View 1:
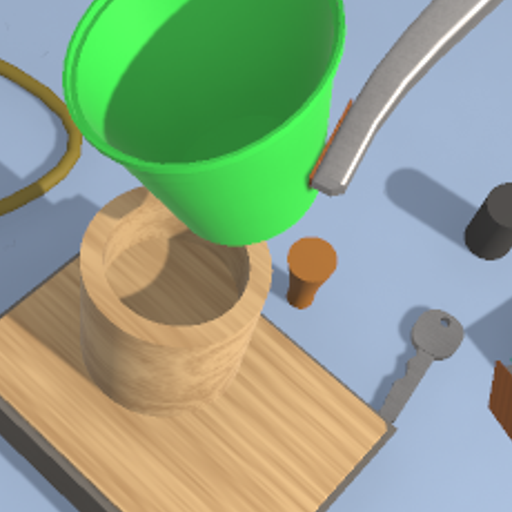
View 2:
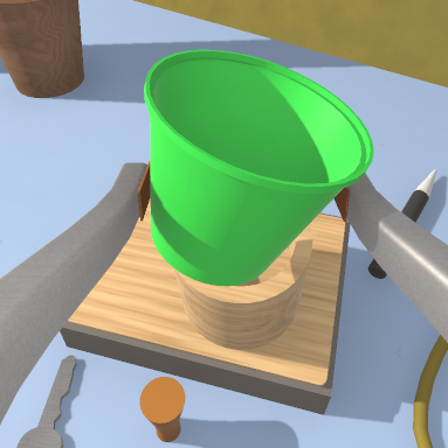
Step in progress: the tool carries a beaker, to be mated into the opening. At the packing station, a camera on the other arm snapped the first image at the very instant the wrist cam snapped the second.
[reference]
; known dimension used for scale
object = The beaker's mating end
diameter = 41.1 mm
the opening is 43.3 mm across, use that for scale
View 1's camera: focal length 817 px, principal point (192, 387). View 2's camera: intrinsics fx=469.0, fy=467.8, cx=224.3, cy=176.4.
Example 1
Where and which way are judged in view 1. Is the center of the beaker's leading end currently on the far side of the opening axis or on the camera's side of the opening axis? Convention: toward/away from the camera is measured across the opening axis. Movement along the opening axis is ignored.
Far side

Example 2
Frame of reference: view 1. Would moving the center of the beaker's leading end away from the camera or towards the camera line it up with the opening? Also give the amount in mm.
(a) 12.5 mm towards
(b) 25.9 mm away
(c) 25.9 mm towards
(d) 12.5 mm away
a

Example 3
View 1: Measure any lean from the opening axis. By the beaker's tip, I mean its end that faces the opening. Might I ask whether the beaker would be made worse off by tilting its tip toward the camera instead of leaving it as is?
No

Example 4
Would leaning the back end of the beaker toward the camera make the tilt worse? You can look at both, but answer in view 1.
Yes

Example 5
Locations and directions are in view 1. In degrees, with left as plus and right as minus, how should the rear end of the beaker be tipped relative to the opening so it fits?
-21°

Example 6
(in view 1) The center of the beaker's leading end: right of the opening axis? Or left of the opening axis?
Right
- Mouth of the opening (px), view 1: (177, 261)
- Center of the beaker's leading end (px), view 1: (245, 178)
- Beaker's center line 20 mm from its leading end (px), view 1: (229, 131)
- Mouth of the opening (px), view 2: (240, 235)
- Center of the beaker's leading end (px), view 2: (212, 234)
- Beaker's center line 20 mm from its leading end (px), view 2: (230, 190)
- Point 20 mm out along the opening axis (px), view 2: (240, 206)
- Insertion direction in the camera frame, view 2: [0.03, 0.61, 0.79]
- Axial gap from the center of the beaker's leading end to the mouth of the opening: 27.4 mm
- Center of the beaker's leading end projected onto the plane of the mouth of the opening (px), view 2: (216, 272)
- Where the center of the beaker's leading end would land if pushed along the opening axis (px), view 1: (229, 237)

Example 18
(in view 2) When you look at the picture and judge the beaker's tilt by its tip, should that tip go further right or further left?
The tip should go further right.

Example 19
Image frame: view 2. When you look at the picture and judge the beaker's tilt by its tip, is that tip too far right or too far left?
The tip is too far left.

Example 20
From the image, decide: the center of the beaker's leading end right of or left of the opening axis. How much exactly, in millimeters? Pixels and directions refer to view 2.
9.8 mm left
